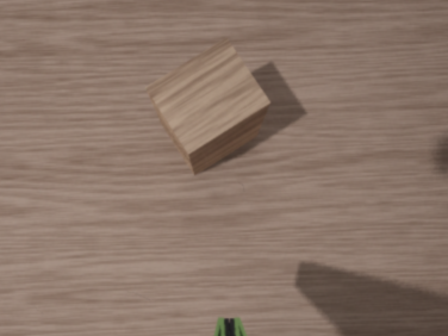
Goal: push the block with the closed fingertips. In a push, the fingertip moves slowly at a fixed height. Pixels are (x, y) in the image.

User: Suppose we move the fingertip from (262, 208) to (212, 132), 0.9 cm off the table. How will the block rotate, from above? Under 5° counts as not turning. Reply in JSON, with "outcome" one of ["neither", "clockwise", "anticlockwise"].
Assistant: {"outcome": "neither"}
